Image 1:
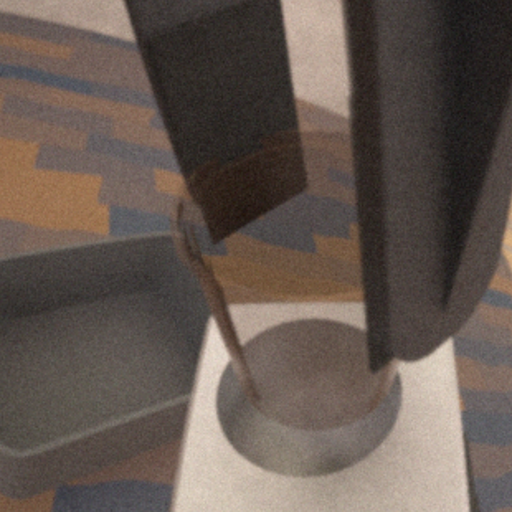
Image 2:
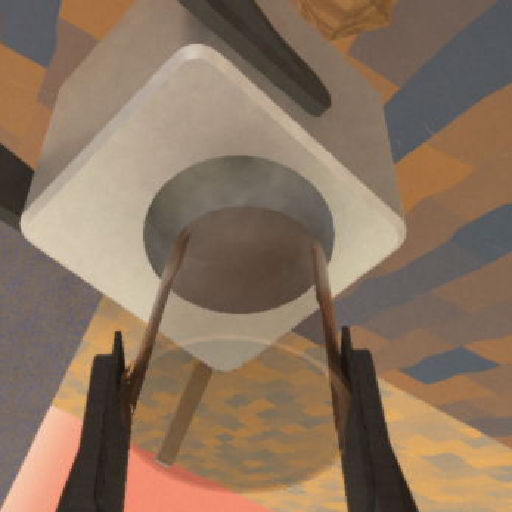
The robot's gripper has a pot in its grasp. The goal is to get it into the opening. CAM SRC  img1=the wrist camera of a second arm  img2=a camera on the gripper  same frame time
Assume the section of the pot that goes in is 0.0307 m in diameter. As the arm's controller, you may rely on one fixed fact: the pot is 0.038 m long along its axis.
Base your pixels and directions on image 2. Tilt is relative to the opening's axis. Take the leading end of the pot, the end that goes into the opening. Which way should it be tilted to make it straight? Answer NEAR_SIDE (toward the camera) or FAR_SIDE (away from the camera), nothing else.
FAR_SIDE

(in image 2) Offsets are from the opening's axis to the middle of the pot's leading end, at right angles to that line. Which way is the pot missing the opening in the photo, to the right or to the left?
It's missing it to the right.

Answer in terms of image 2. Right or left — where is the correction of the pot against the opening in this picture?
Left

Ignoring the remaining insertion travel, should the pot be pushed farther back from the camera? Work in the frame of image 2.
No.

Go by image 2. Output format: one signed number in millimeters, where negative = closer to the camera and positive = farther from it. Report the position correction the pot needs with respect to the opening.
-4

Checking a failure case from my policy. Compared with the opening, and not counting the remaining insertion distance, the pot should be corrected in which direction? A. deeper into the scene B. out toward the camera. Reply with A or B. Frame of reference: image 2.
B

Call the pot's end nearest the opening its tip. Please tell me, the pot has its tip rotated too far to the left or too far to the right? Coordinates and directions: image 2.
Too far to the right.

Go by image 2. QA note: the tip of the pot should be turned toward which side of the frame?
Left

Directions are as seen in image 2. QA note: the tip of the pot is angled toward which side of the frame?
Right
